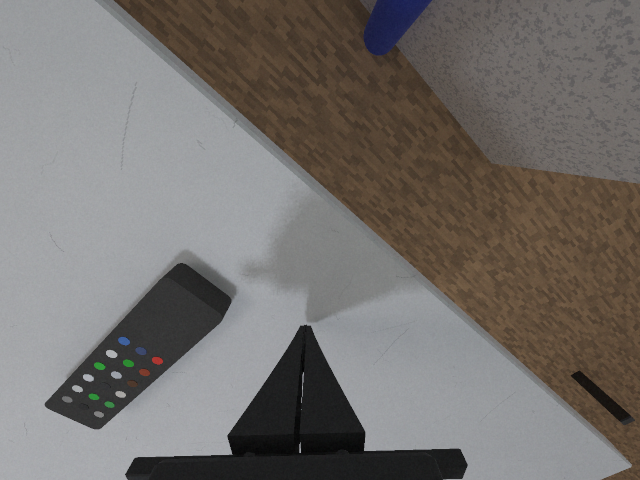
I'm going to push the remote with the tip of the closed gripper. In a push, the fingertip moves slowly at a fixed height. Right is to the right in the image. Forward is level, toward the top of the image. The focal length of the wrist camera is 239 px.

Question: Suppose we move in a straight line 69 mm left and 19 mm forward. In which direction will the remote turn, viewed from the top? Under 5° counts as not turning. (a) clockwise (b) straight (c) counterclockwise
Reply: c

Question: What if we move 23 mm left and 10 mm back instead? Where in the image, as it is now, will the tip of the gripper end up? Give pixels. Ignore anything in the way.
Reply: [272, 341]

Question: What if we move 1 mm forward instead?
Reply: [305, 328]
